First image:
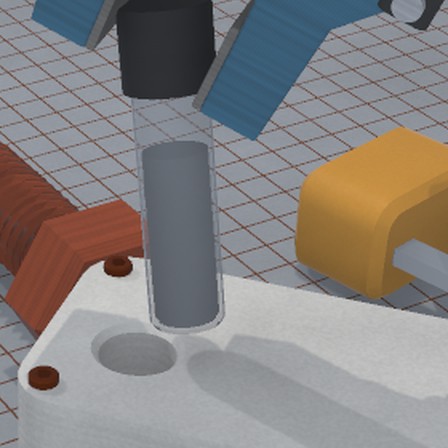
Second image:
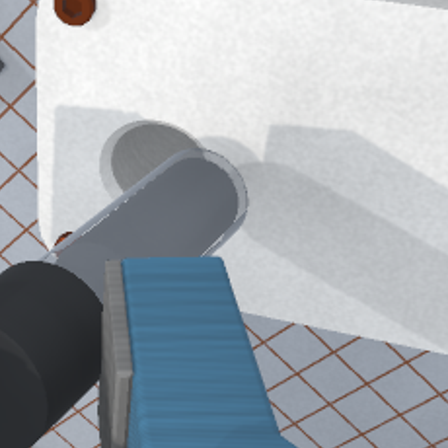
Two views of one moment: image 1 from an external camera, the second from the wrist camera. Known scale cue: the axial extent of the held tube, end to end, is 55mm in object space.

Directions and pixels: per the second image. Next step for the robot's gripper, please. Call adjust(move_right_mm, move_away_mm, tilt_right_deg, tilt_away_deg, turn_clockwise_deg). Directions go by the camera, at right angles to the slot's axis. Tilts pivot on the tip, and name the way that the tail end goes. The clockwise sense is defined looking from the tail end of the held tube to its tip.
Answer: adjust(-6.9, 4.7, 13, 6, 0)
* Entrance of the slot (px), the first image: [137, 348]
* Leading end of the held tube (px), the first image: [187, 321]
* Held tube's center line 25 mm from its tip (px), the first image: [177, 182]
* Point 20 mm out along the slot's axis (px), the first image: [142, 250]
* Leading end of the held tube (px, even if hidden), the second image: [204, 193]
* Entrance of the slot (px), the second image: [156, 173]
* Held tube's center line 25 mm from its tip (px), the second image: [117, 268]
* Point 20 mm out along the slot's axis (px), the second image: [113, 258]
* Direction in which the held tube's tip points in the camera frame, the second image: [0.51, -0.48, 0.71]
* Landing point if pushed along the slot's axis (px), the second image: [215, 169]
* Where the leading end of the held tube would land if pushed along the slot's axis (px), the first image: [185, 350]
